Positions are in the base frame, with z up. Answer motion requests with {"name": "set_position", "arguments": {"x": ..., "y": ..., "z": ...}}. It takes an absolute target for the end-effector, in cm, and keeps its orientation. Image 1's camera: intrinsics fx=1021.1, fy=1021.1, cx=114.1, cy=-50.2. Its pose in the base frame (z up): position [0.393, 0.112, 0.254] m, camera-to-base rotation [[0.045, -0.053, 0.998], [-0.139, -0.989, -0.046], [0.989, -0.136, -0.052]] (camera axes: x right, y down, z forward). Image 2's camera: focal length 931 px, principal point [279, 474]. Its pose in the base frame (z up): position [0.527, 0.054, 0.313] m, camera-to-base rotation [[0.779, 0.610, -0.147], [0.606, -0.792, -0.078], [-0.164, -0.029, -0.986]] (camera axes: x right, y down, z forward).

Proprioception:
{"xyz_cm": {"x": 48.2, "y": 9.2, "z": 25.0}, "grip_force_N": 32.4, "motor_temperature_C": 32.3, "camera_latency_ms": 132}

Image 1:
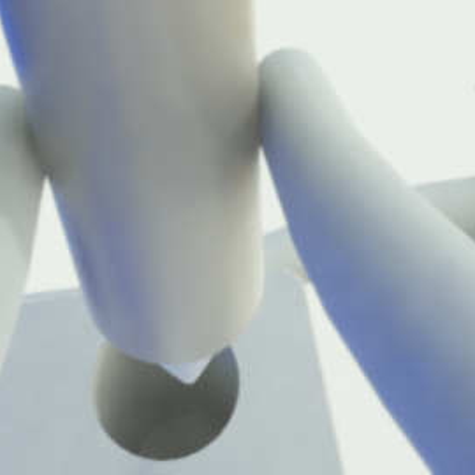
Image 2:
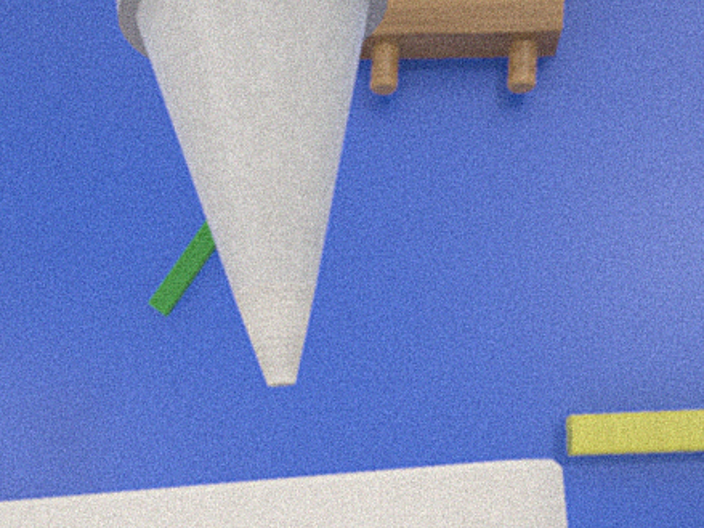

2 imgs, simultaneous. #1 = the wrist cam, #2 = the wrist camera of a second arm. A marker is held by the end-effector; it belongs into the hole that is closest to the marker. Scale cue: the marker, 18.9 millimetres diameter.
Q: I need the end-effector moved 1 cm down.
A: {"name": "set_position", "arguments": {"x": 48.2, "y": 9.2, "z": 24.0}}
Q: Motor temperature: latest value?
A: 32.3 C
